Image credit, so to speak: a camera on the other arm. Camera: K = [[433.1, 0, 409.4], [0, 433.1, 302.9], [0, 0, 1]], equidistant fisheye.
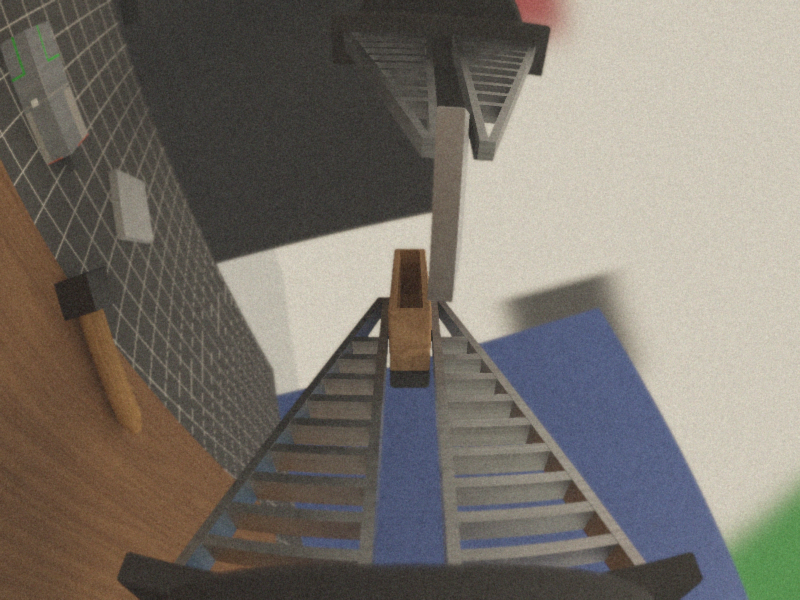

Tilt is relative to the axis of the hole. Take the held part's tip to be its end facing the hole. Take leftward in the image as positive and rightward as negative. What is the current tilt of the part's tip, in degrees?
2.0°
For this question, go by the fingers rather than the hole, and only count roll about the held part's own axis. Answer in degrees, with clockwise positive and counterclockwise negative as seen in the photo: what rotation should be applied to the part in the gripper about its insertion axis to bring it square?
-9.2°
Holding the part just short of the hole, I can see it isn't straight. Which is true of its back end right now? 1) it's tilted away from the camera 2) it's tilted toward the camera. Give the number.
1
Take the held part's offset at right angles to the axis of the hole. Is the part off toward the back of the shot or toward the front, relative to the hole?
Toward the front
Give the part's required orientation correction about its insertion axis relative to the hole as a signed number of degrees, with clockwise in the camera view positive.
-9.2°
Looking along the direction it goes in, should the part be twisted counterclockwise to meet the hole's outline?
Yes.
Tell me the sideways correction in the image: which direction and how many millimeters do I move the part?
Left, 10.2 mm
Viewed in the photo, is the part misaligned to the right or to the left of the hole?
Right
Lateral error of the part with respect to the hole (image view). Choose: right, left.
Right
